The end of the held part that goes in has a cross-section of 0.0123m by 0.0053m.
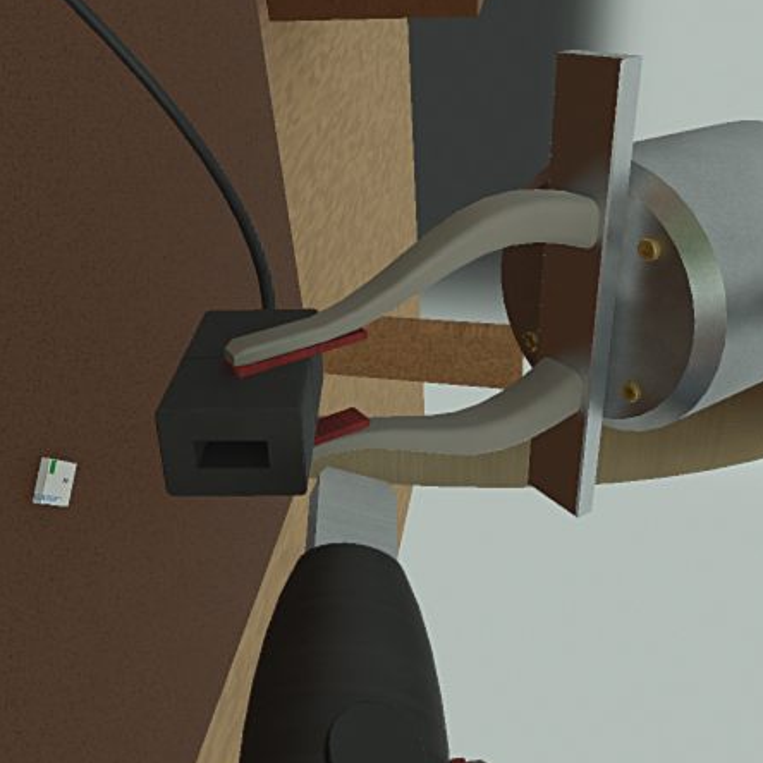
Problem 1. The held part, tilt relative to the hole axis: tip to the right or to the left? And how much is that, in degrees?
3 degrees left
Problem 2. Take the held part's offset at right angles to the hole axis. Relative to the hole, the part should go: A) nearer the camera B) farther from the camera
B
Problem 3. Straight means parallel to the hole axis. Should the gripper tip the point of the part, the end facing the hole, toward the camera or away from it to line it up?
Away from it
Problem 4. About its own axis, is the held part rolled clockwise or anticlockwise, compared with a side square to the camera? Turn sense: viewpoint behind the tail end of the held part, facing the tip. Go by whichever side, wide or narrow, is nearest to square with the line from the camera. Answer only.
clockwise
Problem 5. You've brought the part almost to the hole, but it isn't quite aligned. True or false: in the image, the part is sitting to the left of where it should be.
False
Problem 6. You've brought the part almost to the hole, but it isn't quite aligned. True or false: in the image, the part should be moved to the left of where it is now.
True
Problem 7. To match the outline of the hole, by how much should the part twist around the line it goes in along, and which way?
Anticlockwise, 21°.
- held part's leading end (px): (352, 483)
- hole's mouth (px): (231, 454)
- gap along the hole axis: 8 mm
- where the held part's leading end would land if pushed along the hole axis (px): (354, 453)
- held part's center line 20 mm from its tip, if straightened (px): (347, 571)
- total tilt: 11 degrees
